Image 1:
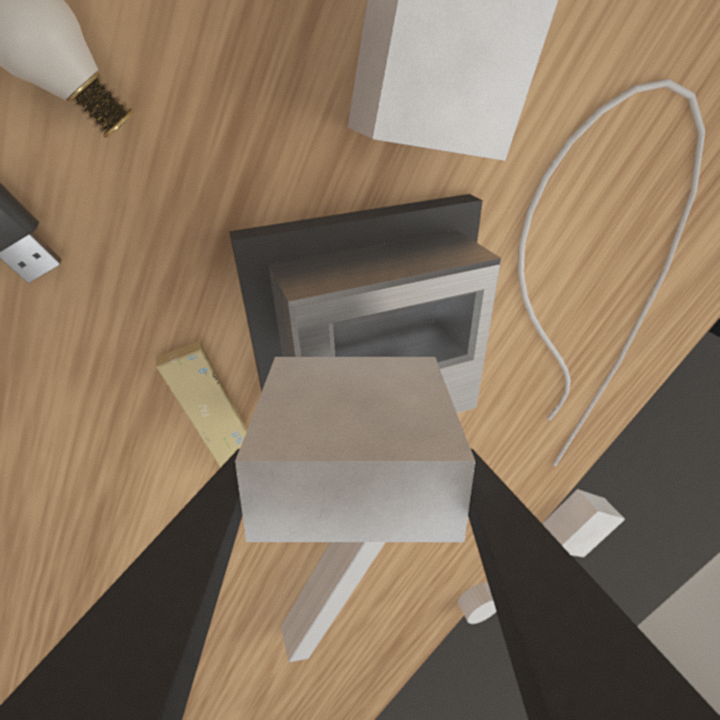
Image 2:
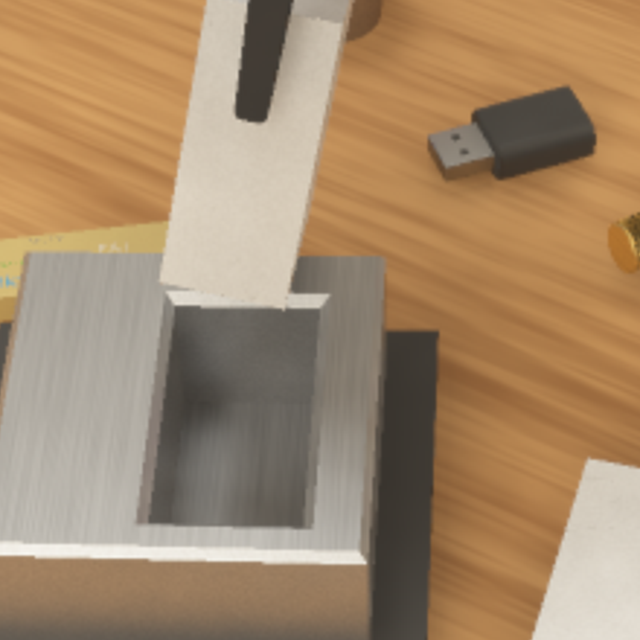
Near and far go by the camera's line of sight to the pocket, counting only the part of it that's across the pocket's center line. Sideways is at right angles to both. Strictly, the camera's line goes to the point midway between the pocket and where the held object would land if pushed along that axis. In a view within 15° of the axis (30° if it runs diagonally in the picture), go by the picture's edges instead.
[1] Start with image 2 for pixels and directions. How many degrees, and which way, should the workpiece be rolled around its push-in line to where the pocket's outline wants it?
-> 4° counterclockwise.
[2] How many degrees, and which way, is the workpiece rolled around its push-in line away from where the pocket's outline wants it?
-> 4° clockwise.
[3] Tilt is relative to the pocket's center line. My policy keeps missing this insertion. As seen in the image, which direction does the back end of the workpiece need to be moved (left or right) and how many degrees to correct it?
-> Left, 14 degrees
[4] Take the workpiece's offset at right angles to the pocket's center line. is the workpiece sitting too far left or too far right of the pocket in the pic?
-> too far right
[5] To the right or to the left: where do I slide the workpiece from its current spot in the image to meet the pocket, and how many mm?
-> To the left, 3 mm
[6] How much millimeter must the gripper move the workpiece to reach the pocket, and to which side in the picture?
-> 3 mm to the left
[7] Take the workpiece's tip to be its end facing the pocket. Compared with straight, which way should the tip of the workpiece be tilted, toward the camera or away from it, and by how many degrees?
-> Away from the camera, 19°
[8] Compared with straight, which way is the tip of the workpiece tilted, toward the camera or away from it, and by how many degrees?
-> Toward the camera, 19°
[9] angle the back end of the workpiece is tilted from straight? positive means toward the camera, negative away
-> -19°
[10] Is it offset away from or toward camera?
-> Away
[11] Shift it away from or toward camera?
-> Toward
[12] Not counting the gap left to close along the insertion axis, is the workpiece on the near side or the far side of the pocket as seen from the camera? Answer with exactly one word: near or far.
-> far
